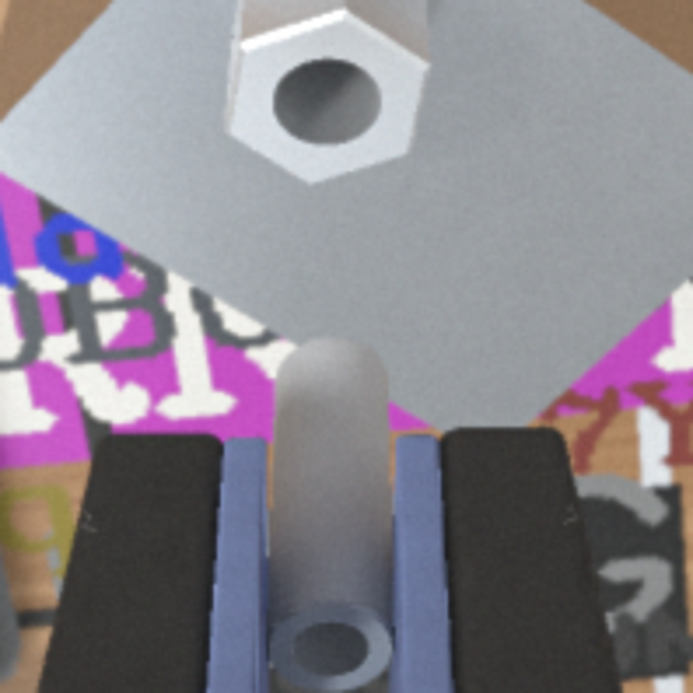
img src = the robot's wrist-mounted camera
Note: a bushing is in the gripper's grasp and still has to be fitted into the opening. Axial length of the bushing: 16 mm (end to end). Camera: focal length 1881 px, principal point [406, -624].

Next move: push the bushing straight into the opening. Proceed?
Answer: Yes. It's lined up and straight, so guide it straight in.
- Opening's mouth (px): [326, 102]
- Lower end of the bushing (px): [331, 380]
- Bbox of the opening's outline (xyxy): [272, 58, 381, 145]
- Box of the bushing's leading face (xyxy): [275, 337, 388, 421]
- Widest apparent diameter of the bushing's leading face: 113 px
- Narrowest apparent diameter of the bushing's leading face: 83 px
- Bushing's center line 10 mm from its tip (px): [330, 538]
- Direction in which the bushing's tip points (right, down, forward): [-0.03, -0.35, 0.93]
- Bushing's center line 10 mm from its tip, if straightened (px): [331, 537]
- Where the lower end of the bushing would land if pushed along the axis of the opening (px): [333, 100]
